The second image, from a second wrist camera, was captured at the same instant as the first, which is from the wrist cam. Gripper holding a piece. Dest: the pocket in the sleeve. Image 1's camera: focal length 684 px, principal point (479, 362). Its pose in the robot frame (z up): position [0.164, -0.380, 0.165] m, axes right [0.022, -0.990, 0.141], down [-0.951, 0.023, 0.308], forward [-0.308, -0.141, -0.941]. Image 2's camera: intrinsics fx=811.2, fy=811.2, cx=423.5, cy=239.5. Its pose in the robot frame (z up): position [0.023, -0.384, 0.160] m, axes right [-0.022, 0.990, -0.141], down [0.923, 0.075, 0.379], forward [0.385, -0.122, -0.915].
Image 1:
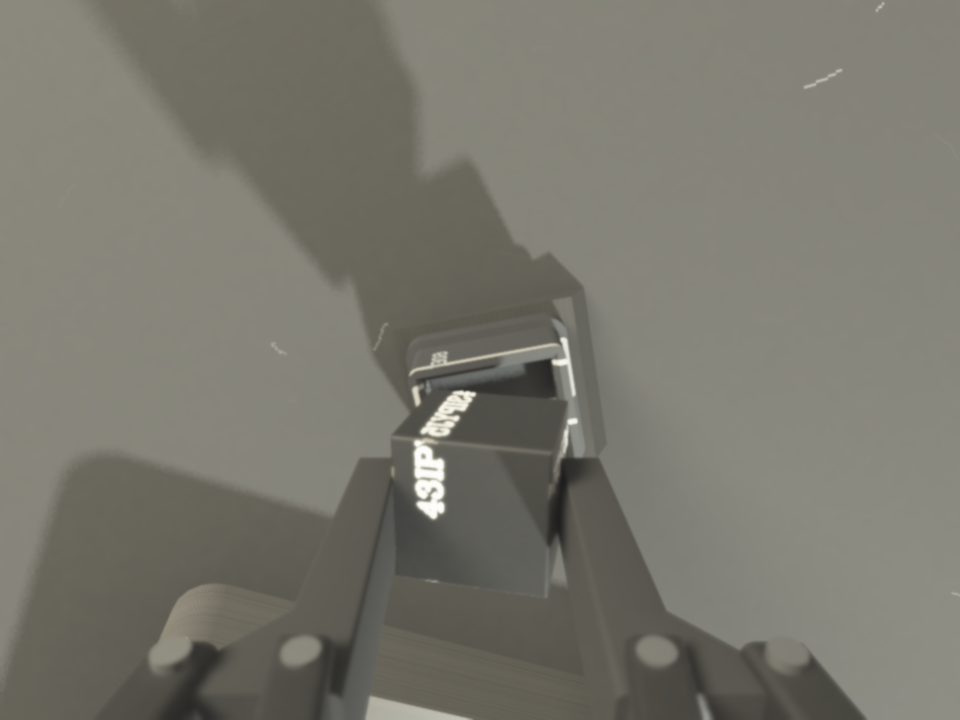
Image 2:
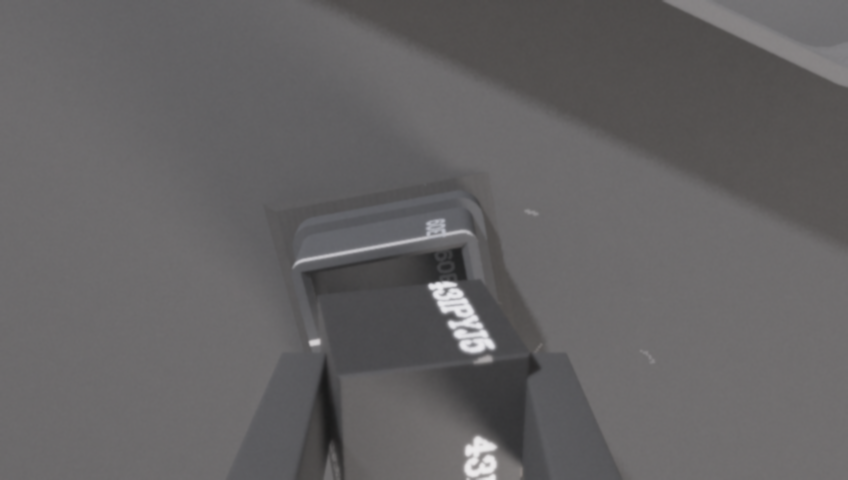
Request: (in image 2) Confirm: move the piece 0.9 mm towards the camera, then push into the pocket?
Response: Not yet. That move goes the wrong way. Swing the piece's tail end 13° left, pivoting on its leading end. Roll it 11° counterclockwise, as seen from its tail end. Move the piece 0.9 mm away from the camera. Then guide it straight in.
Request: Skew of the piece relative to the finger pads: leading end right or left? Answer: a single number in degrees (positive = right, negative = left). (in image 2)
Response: -13
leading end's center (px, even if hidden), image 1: (498, 457)
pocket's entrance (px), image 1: (499, 430)
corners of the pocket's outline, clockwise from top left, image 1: (422, 383), (552, 359), (572, 475), (449, 496)
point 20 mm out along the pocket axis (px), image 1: (501, 473)
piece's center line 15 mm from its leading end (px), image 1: (483, 489)
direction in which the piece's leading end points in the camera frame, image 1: [0.23, -0.29, 0.93]
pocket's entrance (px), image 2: (400, 331)
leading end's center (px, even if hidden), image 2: (400, 357)
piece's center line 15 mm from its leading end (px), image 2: (419, 404)
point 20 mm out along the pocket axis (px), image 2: (397, 385)
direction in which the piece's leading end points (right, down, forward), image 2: [-0.23, -0.39, 0.89]
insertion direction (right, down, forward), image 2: [0.00, -0.36, 0.93]
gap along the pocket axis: 11.5 mm
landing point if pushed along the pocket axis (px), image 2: (402, 327)
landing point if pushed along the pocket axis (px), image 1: (497, 434)
